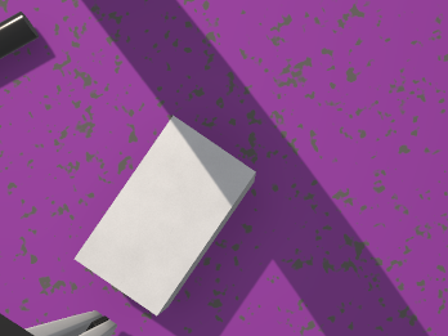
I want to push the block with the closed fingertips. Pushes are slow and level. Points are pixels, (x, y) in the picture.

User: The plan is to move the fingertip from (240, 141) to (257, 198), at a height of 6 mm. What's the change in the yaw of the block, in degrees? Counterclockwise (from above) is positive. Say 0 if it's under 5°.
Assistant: -17
